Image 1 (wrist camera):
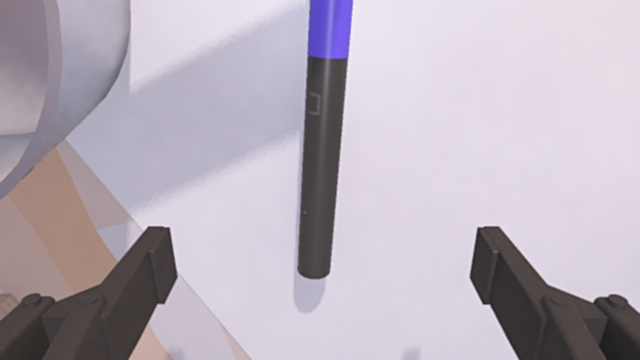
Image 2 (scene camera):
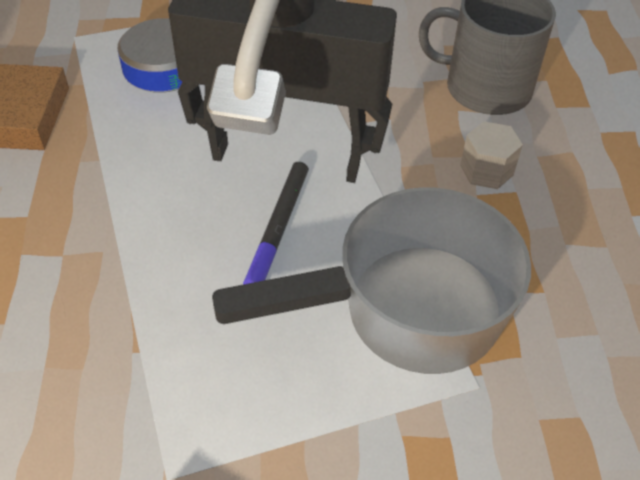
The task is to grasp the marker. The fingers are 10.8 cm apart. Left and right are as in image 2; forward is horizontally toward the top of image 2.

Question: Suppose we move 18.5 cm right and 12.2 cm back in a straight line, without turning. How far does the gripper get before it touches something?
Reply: About 4.3 cm
